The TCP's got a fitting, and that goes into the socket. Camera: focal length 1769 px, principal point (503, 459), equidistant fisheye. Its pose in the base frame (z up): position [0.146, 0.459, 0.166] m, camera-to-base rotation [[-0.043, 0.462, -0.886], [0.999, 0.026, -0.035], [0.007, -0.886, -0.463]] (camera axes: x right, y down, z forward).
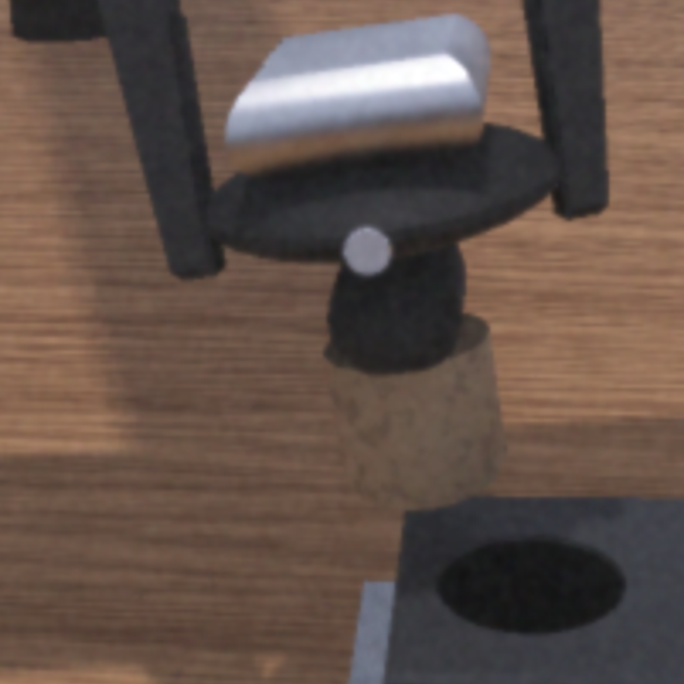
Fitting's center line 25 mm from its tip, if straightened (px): (426, 316)
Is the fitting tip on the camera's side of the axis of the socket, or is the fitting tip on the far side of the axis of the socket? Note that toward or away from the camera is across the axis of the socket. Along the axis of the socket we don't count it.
Far side
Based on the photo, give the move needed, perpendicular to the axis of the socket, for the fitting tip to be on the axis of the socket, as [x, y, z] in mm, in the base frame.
[14.6, 15.1, 0.0]
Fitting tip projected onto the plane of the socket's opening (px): (429, 526)
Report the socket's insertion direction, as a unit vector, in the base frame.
[0.00, 0.00, -1.00]
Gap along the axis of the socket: 8 mm
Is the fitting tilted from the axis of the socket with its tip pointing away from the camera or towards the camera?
Towards
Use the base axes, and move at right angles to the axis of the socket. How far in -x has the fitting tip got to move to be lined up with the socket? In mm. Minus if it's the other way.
-15
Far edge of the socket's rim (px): (528, 536)
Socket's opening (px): (530, 581)
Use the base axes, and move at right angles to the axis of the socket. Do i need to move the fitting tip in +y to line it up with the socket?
Yes
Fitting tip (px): (428, 478)
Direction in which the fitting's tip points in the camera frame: [0.13, 0.91, 0.40]
